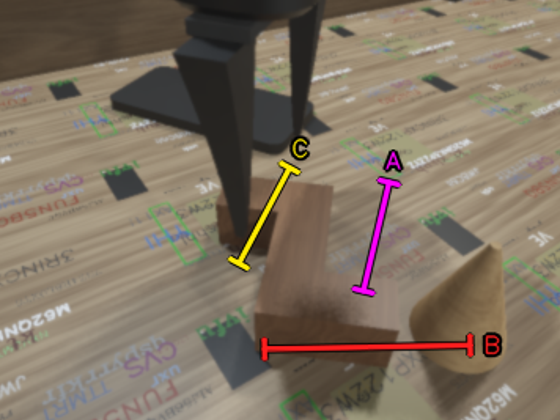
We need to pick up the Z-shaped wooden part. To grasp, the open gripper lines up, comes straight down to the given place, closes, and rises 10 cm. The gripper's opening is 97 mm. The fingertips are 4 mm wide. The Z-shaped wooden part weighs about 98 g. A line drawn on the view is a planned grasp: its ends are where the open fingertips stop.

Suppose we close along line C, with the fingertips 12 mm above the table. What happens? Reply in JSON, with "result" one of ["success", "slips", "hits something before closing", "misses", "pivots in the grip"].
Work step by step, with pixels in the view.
Open fingertips: (238, 263) and (289, 167)
Way in: clear.
The fingers overlap it by 19 mm from their tips.
Width at the pads: 29 mm
Once gripped, the pads press on it head-on.
Weight: about 98 g
Center of mass: (298, 259), 45 mm horizontally from the middle of where it's gripped
The pads can hold that.
Answer: {"result": "success"}
